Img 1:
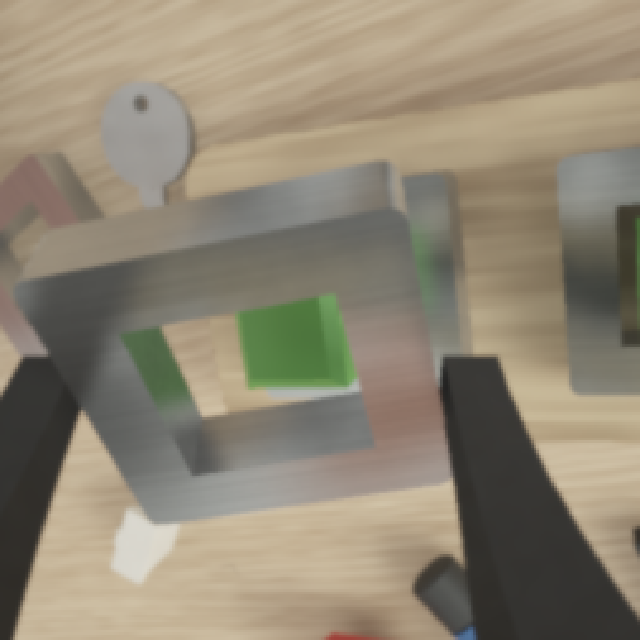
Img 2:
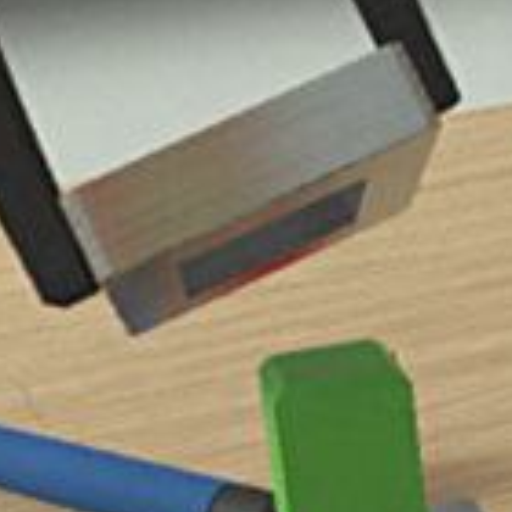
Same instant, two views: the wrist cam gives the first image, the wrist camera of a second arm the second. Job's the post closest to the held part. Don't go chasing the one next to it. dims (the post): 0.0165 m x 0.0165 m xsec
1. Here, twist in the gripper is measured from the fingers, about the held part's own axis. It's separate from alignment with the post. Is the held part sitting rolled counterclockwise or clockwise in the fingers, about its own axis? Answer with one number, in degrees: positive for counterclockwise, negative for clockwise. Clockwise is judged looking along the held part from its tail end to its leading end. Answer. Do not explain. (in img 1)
13

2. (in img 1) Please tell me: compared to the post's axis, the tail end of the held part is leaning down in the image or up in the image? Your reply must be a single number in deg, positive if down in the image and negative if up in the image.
22

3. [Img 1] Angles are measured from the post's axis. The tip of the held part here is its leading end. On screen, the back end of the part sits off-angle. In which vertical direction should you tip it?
Up

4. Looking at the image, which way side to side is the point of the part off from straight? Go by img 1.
Left

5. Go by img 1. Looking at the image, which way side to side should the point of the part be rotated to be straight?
Right

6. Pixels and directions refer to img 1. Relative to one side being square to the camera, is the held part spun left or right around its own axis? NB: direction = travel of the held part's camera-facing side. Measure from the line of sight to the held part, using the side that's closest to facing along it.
Left

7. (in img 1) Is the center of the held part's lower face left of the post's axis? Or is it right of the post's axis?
Right

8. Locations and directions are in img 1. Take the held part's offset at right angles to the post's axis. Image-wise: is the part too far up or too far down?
Too far up

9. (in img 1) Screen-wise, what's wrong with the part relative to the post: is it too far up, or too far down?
It's too far up on the screen.
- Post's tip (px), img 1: (283, 338)
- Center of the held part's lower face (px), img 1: (262, 337)
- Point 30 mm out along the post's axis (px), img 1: (171, 412)
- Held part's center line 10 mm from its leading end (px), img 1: (256, 394)
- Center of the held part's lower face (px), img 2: (272, 241)
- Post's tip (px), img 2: (330, 360)
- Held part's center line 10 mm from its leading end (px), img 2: (235, 164)
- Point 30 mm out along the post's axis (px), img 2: (298, 114)
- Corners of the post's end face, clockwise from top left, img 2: (271, 354), (372, 337), (392, 367), (285, 385)
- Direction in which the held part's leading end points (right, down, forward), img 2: [0.44, 0.89, -0.12]
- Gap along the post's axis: 16.7 mm
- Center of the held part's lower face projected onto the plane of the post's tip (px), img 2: (291, 379)
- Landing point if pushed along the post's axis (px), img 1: (312, 305)

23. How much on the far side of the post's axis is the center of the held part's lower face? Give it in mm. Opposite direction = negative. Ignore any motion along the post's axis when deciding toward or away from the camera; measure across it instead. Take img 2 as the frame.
-5.2

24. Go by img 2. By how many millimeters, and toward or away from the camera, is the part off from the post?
5.2 mm toward the camera.
